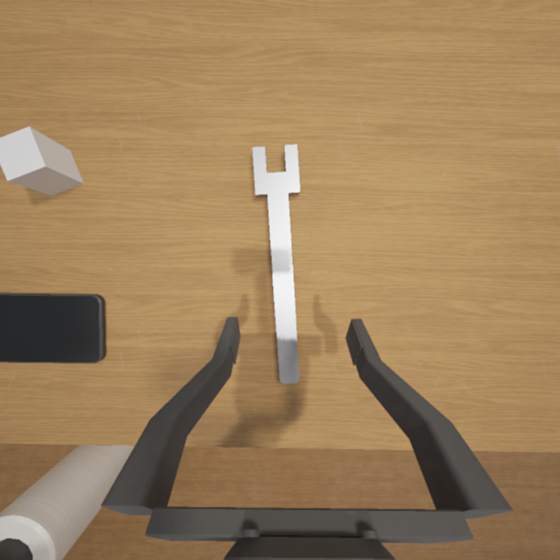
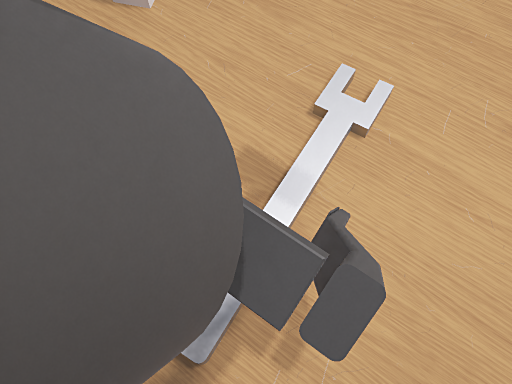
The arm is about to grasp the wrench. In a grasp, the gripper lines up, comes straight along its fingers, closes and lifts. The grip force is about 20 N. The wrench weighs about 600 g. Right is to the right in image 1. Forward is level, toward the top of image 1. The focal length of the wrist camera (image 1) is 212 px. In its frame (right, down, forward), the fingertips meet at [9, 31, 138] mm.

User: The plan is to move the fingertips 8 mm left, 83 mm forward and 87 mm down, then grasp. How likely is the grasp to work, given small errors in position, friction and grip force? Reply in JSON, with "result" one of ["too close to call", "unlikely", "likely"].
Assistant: {"result": "too close to call"}

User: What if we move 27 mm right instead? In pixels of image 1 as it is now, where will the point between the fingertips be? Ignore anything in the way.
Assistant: [334, 327]

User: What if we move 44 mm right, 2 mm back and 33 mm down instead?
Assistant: [345, 319]

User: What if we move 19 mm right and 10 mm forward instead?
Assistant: [323, 313]

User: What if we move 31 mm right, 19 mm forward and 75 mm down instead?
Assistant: [319, 289]
